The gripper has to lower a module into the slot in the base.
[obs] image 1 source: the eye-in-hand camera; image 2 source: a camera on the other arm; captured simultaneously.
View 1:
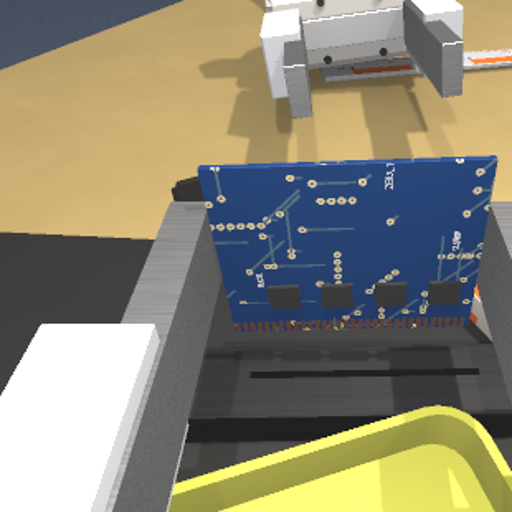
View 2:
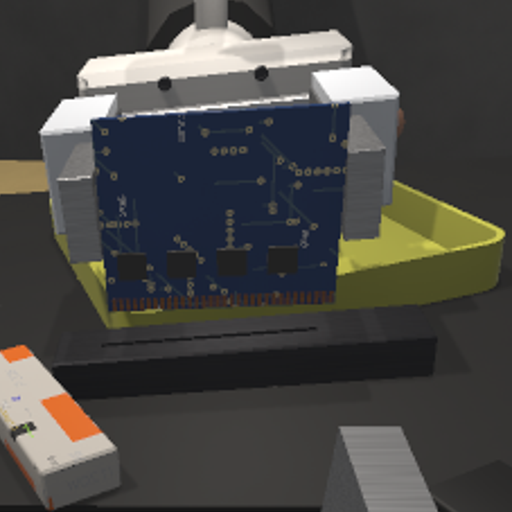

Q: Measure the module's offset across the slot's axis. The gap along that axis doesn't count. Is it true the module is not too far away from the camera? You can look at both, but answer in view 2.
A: Yes
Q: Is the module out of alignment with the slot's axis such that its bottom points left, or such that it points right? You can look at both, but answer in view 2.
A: left
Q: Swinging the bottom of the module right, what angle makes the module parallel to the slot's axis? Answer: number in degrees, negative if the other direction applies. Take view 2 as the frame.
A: +2.2
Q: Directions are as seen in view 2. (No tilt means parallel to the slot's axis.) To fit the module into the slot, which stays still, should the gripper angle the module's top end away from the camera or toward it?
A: Angle the top end 1.7 degrees away from the camera.
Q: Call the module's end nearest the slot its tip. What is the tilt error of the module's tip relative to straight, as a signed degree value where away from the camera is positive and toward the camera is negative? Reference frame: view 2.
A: +1.7°
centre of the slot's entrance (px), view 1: (365, 373)
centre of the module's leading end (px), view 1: (351, 327)
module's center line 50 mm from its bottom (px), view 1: (346, 174)
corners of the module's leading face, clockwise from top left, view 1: (240, 328), (462, 322), (464, 326), (239, 332)
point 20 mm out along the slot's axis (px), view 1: (367, 327)
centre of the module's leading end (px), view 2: (219, 306)
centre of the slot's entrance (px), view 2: (207, 337)
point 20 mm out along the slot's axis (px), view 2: (204, 274)
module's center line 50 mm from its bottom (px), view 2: (218, 124)
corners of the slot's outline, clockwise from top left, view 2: (103, 343), (315, 327), (316, 330), (103, 346)
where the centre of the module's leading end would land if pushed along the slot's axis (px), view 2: (221, 345)
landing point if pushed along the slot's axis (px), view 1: (350, 354)
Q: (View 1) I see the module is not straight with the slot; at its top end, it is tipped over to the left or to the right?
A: It is tipped to the left.
